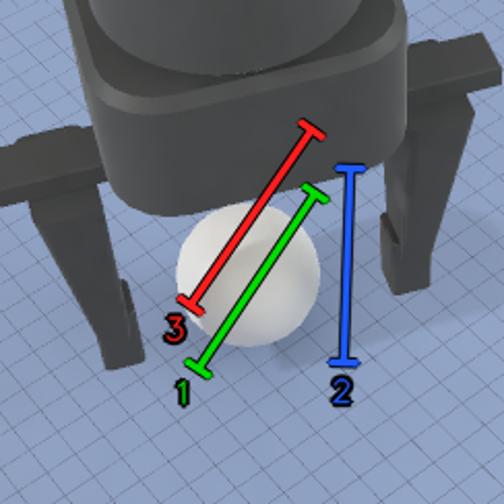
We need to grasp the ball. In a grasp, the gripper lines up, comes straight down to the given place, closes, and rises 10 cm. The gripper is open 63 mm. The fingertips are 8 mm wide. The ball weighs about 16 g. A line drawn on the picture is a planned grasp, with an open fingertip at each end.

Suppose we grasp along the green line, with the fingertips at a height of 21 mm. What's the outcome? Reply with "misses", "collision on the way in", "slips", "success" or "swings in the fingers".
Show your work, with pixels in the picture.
Open fingertips: (198, 368) and (315, 193)
Way in: clear.
The fingers overlap it by 16 mm from their tips.
Width at the pads: 35 mm
Once gripped, the pads press on it about 10° from head-on.
Weight: about 16 g
Center of mass: (248, 274), 4 mm horizontally from the middle of where it's gripped
The pads can hold that.
Answer: success
